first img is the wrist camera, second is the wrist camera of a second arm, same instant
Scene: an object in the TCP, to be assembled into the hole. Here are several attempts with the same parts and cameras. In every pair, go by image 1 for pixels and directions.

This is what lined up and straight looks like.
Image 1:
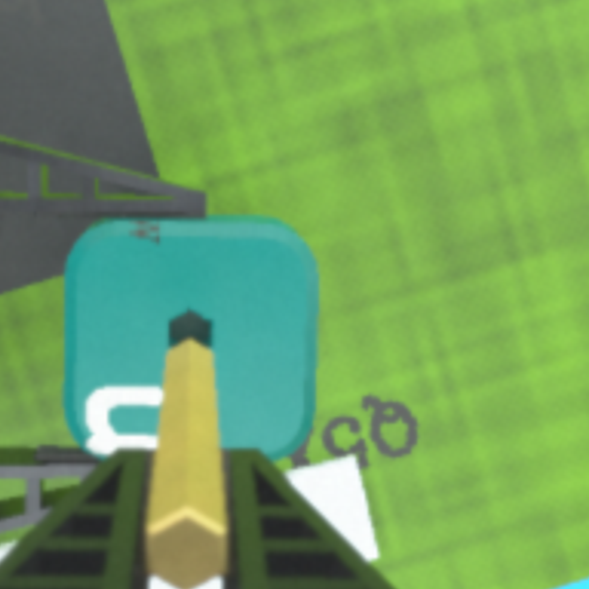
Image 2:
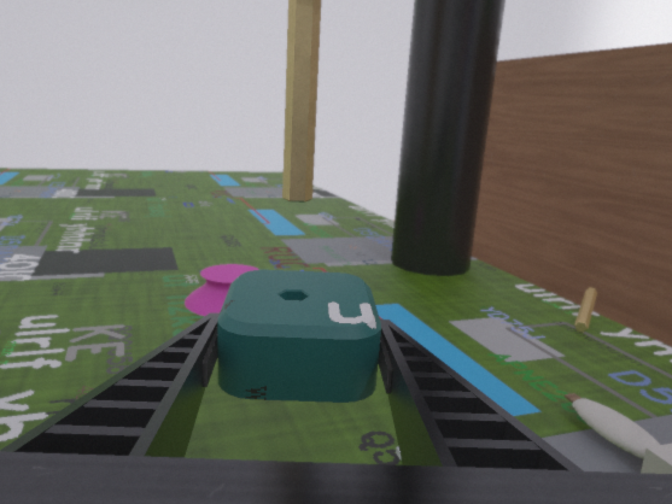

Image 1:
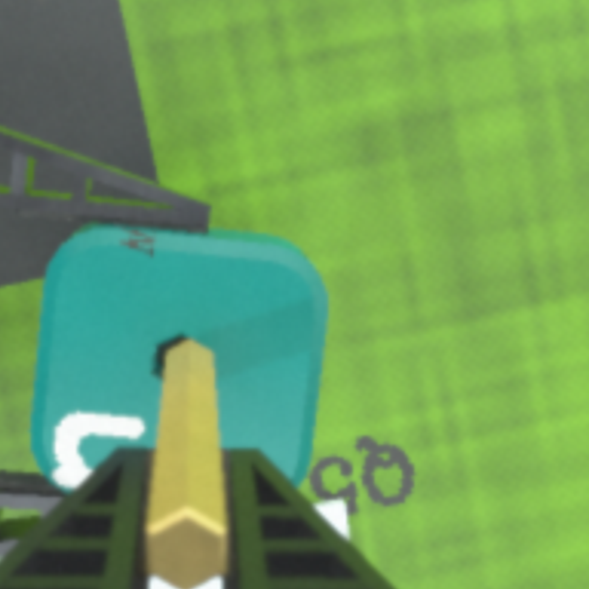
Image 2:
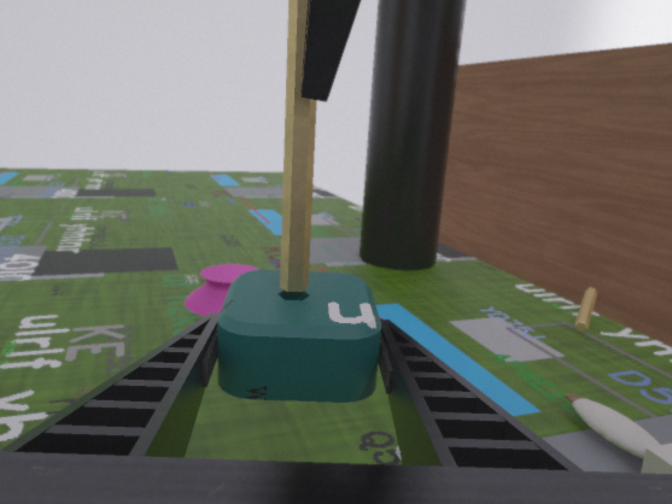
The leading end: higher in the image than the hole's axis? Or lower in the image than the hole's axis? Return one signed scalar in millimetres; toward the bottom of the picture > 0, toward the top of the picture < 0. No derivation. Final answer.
0.1
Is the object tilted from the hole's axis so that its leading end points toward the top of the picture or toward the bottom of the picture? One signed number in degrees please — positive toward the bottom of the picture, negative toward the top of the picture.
0.0
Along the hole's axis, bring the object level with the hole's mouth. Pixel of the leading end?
(189, 363)
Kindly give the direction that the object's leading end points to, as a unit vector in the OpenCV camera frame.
[-0.04, -0.11, 0.99]

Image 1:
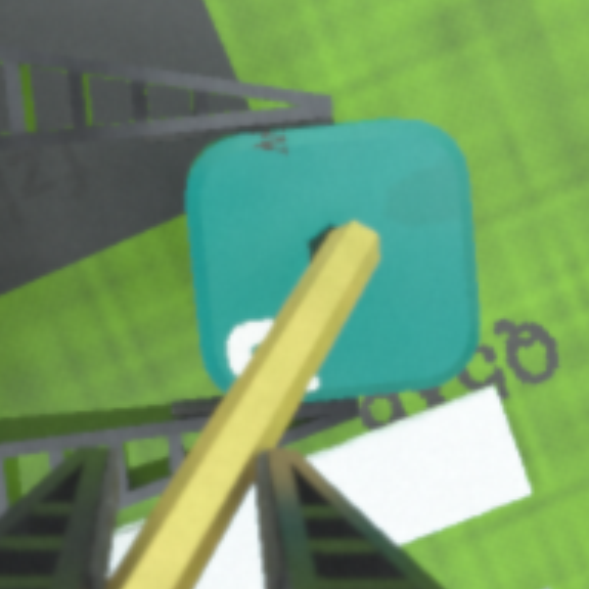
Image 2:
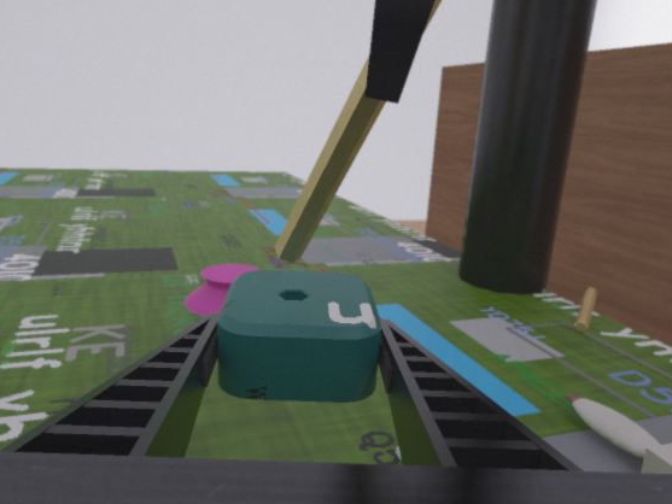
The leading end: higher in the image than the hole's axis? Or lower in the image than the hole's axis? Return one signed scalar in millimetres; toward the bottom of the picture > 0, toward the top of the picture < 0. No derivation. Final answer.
-2.1
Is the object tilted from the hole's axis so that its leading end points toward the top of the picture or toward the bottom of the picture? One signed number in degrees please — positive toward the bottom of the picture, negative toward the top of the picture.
-22.1
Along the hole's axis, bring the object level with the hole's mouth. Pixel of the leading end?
(347, 236)
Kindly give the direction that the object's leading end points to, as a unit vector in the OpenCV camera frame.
[0.35, -0.47, 0.81]

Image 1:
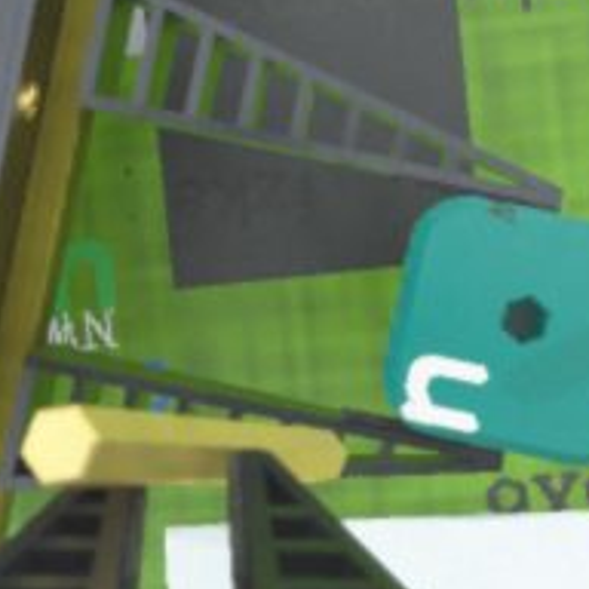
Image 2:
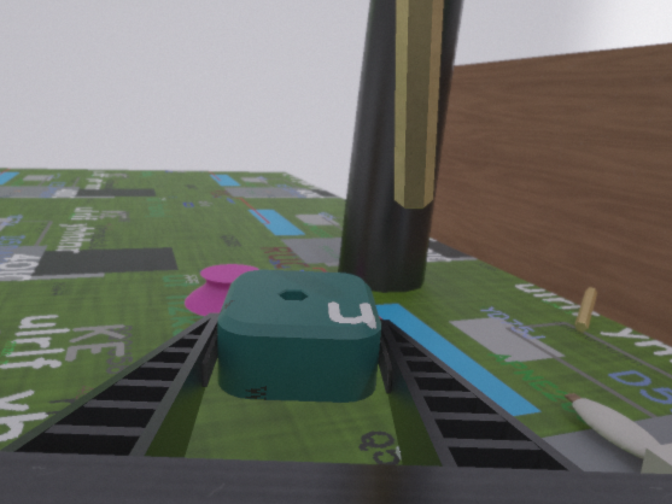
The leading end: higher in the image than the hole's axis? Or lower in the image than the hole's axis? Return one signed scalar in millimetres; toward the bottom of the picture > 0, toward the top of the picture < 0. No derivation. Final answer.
14.9
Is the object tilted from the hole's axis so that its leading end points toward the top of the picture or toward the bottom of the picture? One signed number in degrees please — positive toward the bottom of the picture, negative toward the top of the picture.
9.7
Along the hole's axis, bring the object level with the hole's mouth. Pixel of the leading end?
(330, 423)
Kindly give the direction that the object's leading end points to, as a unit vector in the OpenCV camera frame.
[0.33, 0.15, 0.93]
